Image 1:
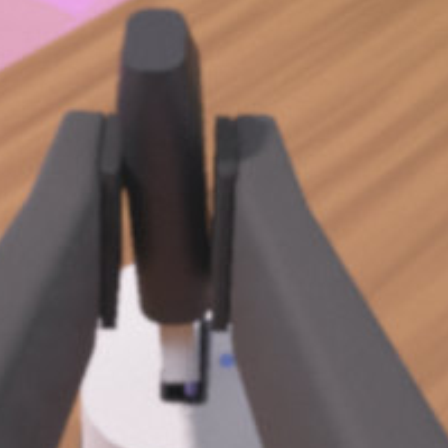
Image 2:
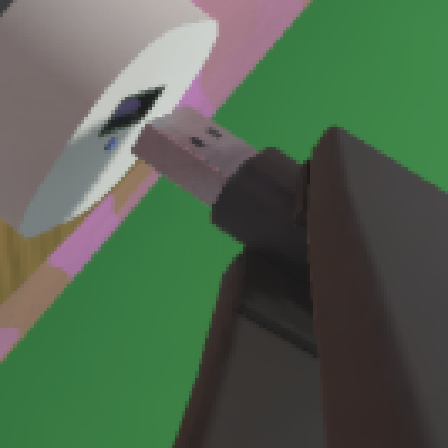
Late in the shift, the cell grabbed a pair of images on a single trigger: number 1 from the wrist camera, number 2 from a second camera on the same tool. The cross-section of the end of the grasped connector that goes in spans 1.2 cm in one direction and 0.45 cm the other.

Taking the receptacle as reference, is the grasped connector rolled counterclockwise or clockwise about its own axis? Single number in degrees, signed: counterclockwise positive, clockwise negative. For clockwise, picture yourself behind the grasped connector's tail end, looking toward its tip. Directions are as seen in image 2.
3
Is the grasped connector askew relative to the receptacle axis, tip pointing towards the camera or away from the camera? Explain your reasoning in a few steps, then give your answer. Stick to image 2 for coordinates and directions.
If it were straight, the grasped connector would be seen about 77° from end-on
It's seen about 76° from end-on
Its tail end leans 77 - 76 = 1° towards the camera, so its tip points away from the camera
So: Away
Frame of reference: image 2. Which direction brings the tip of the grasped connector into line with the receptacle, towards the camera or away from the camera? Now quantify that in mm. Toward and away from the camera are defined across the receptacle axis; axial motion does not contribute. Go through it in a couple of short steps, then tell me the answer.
Image 2: tip at (158, 127), receptacle at (132, 110)
Image 1: tip at (181, 343), receptacle at (186, 359)
Let g be the gap along the axis, d the offset away from image 2's camera, and s the offset downward in image 2
s ≈ -0.4 mm
In image 2 it looks 3.7 mm out along the axis: 0.97 g + 0.24 d = 3.7
In image 1 it looks 1.9 mm out along the axis: 0.6 g + 0.74 d - 0.3 s = 1.9
Solving: g = 4.0 mm, d = -0.9 mm
So: 0.9 mm away
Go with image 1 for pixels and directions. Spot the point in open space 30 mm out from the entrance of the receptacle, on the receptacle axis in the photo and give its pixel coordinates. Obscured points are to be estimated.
(192, 197)
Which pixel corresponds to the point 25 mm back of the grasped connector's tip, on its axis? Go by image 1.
(169, 206)
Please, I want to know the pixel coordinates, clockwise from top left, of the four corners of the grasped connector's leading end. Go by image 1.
(165, 305), (199, 304), (199, 382), (163, 383)
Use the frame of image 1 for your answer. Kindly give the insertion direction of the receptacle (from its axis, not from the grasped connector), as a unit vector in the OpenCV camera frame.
[-0.03, 0.79, 0.61]
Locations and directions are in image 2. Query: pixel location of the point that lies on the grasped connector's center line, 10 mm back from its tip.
(226, 172)
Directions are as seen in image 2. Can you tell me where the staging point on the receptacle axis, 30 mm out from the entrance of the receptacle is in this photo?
(327, 264)
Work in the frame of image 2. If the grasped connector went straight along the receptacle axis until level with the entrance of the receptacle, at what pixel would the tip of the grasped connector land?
(133, 107)
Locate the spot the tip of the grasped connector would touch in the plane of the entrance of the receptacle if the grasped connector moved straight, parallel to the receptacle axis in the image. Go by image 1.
(181, 362)
